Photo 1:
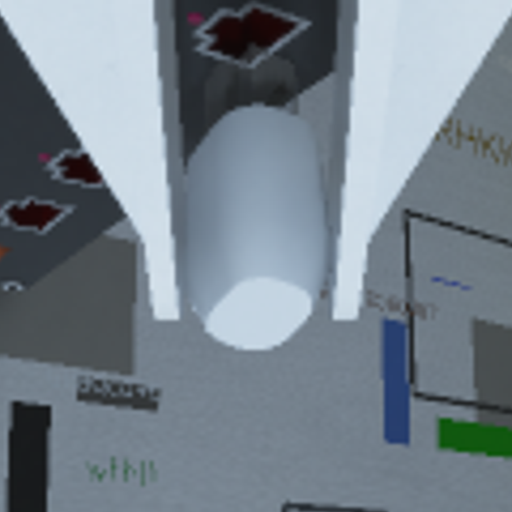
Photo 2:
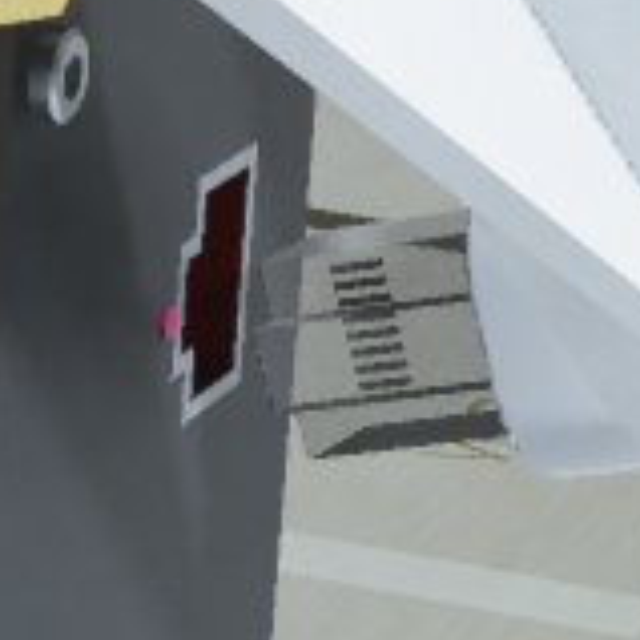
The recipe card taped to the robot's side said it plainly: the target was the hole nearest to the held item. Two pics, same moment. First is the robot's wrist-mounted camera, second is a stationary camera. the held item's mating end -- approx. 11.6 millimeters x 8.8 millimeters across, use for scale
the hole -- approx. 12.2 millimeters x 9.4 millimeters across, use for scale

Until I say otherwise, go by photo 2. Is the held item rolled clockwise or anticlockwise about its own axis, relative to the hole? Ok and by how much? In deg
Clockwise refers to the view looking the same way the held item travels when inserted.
Anticlockwise, 2°
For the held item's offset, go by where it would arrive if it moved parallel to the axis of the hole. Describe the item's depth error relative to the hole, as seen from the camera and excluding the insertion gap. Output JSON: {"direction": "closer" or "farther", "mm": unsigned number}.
{"direction": "farther", "mm": 3}
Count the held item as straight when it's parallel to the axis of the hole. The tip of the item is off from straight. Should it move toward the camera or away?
toward
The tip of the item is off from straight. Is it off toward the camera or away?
away
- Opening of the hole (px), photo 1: (251, 36)
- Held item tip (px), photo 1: (250, 82)
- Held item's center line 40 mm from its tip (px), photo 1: (258, 312)
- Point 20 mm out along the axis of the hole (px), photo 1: (251, 171)
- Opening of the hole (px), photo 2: (219, 282)
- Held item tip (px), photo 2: (309, 345)
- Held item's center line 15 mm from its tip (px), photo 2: (537, 315)
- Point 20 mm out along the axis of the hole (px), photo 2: (558, 341)
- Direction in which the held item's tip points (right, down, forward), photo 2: [-0.80, 0.08, 0.59]
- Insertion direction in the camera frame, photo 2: [-0.92, -0.19, 0.34]
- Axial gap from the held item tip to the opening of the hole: 5 mm
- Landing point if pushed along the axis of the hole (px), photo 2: (227, 331)
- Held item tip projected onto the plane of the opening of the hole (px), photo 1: (250, 51)
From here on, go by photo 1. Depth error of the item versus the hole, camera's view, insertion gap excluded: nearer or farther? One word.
farther
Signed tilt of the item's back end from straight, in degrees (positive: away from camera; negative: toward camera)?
-22°
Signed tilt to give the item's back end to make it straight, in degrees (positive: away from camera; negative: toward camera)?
+22°
